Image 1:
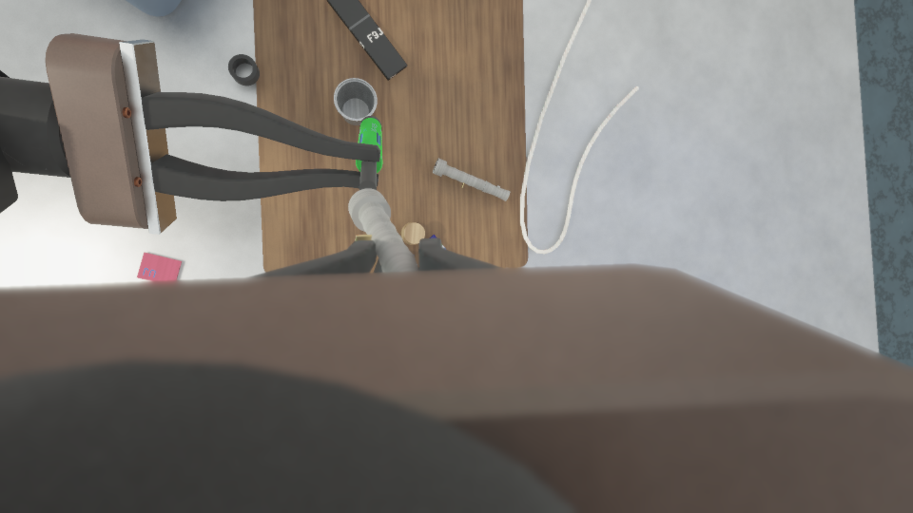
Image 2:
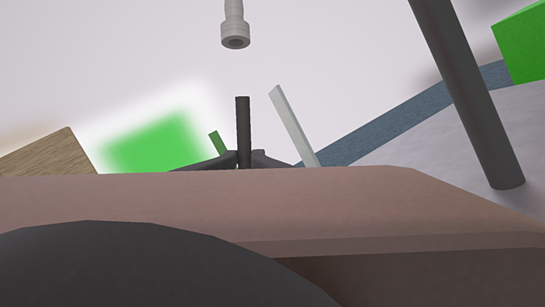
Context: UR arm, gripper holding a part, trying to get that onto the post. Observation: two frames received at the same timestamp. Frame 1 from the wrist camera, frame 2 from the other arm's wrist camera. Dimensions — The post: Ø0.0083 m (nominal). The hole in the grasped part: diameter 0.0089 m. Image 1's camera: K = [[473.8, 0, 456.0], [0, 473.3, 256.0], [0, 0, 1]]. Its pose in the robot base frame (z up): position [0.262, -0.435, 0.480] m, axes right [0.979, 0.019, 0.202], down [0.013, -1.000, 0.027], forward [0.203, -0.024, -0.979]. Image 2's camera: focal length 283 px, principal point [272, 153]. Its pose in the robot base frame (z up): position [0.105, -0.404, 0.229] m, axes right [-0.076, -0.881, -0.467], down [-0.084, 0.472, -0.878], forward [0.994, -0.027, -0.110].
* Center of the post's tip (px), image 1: [367, 188]
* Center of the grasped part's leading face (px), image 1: [367, 206]
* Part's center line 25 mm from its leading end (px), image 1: [379, 229]
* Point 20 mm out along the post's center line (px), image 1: [367, 203]
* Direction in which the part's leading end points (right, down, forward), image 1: [-0.35, -0.44, 0.83]
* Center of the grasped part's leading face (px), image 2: [235, 43]
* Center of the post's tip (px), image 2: [242, 96]
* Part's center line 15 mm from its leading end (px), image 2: [234, 16]
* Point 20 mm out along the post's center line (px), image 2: [241, 59]
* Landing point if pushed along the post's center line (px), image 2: [237, 96]
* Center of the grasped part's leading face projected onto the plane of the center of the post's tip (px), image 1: [368, 183]
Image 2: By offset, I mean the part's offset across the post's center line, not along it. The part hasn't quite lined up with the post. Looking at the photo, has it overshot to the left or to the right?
It has overshot to the left.
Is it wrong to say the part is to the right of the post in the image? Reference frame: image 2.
Yes
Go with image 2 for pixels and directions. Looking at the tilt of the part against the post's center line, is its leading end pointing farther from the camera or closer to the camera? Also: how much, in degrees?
12° closer
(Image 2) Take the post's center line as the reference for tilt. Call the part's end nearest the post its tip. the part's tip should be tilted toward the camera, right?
no
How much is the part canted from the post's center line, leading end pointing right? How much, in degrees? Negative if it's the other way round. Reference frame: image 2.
1
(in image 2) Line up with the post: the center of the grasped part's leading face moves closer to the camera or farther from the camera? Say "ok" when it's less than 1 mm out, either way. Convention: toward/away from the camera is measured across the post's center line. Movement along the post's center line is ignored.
ok
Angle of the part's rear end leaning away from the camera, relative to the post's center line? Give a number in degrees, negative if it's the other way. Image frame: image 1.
-2
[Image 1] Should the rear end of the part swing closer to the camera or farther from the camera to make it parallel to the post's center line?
Farther
